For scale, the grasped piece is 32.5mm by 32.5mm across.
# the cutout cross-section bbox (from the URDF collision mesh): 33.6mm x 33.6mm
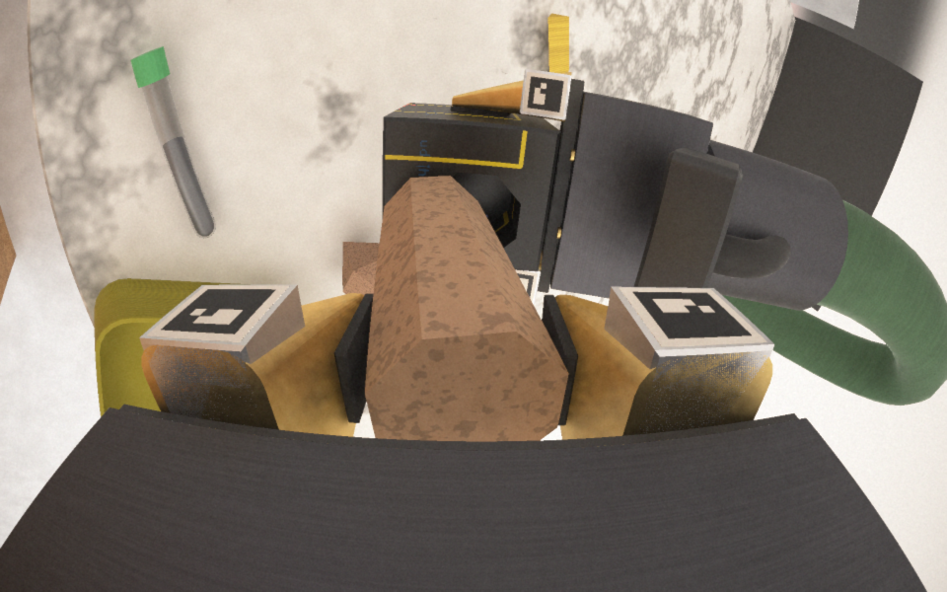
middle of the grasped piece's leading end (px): (431,221)
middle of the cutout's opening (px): (473,217)
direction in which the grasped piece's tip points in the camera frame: [-0.15, -0.51, 0.85]
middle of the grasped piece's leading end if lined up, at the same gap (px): (473,225)
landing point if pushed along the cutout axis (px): (433,213)
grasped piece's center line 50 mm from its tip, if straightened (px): (412,295)
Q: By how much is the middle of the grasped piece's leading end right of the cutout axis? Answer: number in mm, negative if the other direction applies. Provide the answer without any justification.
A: -14.6
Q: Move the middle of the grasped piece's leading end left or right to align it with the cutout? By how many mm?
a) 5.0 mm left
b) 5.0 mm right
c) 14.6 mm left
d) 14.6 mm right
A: d
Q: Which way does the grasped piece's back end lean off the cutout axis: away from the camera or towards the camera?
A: towards
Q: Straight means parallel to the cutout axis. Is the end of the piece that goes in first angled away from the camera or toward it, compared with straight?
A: away
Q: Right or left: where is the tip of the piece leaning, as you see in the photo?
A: left
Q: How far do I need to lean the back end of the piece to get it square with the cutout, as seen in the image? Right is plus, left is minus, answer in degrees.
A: -9°
